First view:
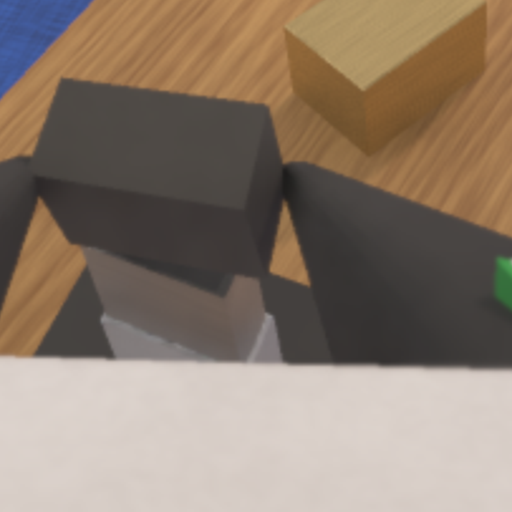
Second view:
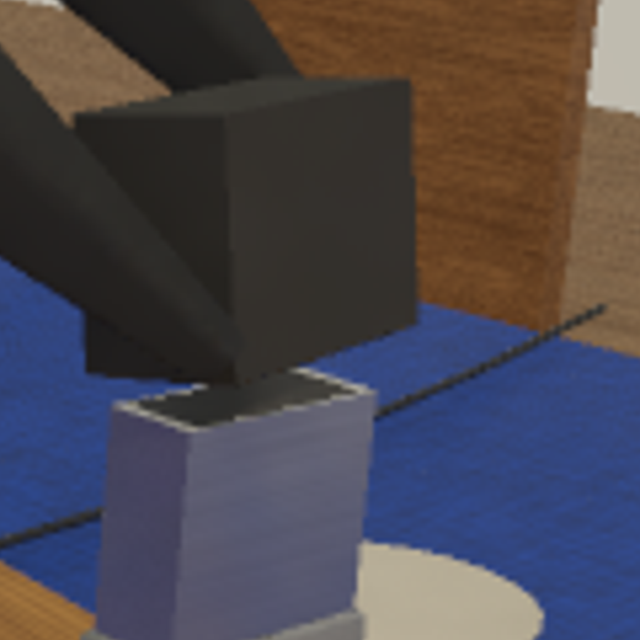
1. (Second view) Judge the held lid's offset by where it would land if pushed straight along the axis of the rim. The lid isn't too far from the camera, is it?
No, it isn't.
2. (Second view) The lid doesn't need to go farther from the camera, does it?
Yes, it does.
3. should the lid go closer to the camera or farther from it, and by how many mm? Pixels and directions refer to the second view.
farther from the camera, 4 mm
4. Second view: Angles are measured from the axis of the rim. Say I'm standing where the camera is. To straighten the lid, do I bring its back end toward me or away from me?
Toward
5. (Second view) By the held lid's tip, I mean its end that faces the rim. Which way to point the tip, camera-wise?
Away from the camera.
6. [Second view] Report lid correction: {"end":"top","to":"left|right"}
{"end":"top","to":"right"}
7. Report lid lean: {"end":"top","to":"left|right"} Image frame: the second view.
{"end":"top","to":"left"}
